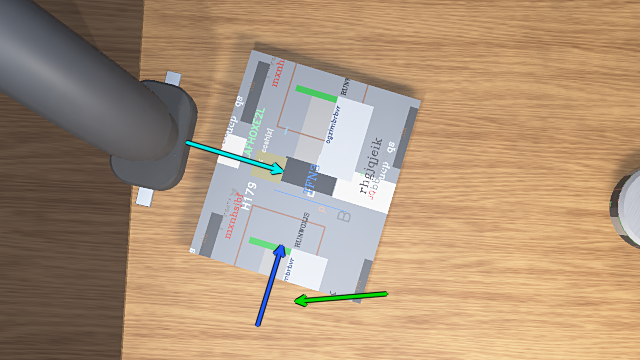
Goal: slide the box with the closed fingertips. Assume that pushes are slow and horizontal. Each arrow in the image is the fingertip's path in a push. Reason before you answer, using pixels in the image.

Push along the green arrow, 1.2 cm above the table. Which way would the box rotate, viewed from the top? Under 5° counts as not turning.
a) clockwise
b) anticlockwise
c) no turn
Center of mass: (305, 176)
Path: (385, 293) to (296, 301)
Looking along the push, its line passes 12.3 cm left of the center of mass.
Pushing on the left turns it clockwise.
Answer: a
